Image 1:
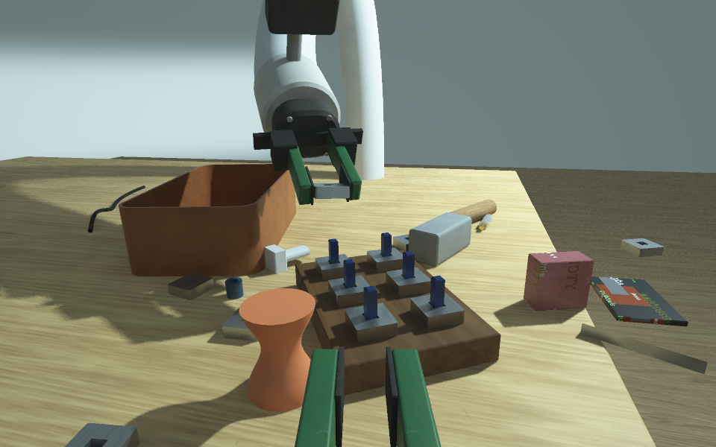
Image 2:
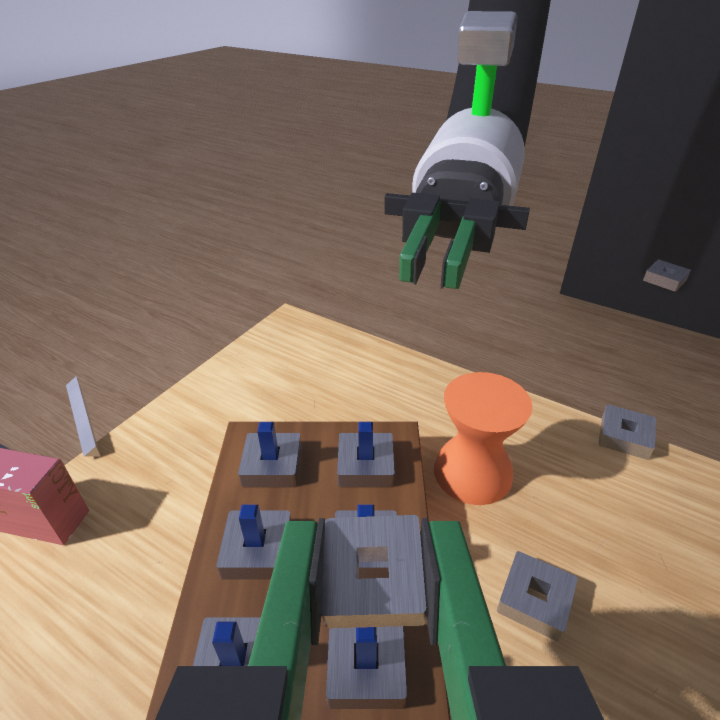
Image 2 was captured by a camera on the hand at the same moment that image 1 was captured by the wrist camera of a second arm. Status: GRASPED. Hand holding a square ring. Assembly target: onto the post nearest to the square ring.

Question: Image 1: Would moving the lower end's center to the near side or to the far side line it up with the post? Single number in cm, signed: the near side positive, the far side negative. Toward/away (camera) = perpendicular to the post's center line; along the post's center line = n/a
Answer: +0.07
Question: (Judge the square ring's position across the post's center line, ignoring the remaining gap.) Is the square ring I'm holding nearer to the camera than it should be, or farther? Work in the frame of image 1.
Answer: It's farther than it should be.
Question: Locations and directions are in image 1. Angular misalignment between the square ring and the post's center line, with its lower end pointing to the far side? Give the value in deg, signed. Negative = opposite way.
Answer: -7.1
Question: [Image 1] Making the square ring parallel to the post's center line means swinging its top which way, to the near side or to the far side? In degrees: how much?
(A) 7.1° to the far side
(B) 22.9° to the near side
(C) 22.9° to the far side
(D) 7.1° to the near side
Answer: D
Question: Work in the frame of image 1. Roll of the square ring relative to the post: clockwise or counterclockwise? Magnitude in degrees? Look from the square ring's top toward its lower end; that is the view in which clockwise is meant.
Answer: 0.0°
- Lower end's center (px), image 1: (328, 196)
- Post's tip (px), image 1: (333, 239)
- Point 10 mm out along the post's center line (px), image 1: (332, 227)
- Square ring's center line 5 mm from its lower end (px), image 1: (328, 190)
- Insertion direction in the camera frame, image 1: [0.02, 0.95, 0.30]
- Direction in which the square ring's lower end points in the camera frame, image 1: [-0.02, 0.98, 0.18]
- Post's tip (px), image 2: (366, 630)
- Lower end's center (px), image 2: (374, 576)
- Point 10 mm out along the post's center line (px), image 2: (366, 615)
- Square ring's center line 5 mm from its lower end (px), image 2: (373, 568)
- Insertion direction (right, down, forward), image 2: [0.00, 0.77, 0.63]
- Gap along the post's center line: 3.45 cm
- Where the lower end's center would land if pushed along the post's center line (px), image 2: (373, 634)
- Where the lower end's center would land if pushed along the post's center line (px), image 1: (330, 239)
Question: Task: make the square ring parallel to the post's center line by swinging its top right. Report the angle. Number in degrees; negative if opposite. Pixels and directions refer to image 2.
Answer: +4.0
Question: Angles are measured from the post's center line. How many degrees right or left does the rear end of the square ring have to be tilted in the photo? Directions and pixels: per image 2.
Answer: 4.0° right.
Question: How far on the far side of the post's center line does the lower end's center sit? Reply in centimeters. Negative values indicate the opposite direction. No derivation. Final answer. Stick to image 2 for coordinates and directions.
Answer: -0.11
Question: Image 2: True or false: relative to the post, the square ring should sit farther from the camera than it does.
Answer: True
